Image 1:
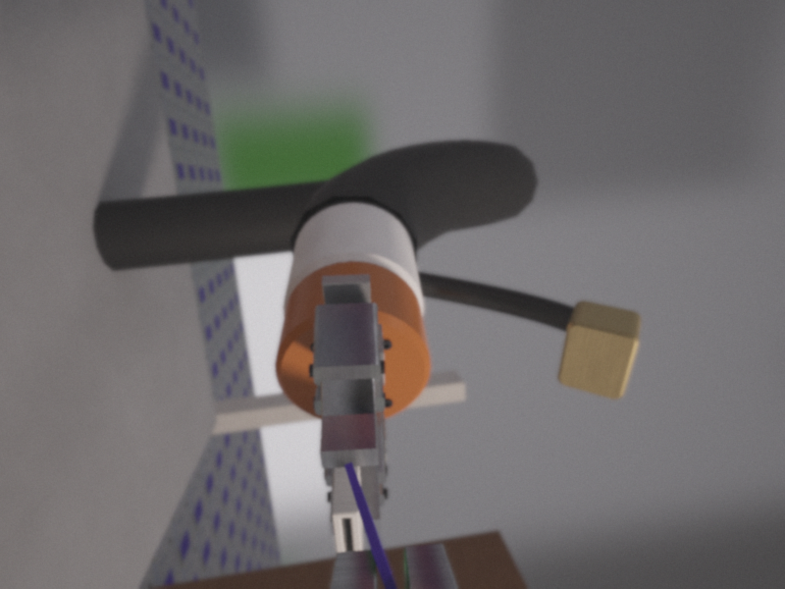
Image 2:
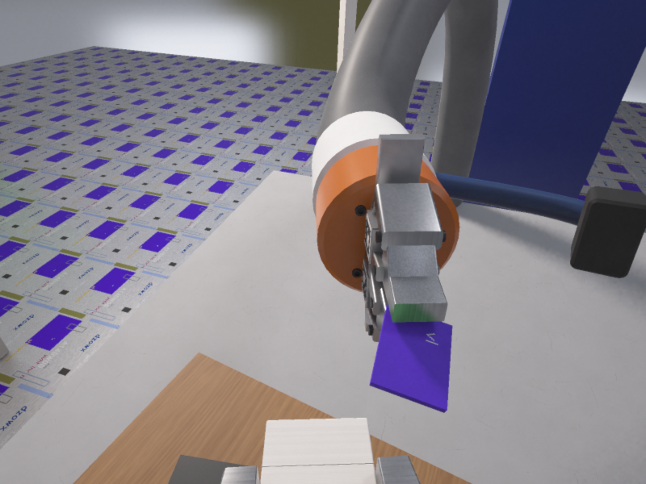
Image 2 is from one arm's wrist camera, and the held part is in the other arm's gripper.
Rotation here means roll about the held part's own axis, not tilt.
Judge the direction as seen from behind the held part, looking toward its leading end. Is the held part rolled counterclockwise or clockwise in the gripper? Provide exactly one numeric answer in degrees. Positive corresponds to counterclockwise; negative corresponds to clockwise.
14
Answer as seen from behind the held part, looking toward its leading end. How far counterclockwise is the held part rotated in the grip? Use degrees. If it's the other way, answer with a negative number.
14
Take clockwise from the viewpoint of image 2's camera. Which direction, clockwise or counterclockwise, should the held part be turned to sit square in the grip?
Counterclockwise
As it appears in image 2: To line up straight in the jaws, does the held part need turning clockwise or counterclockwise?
Counterclockwise
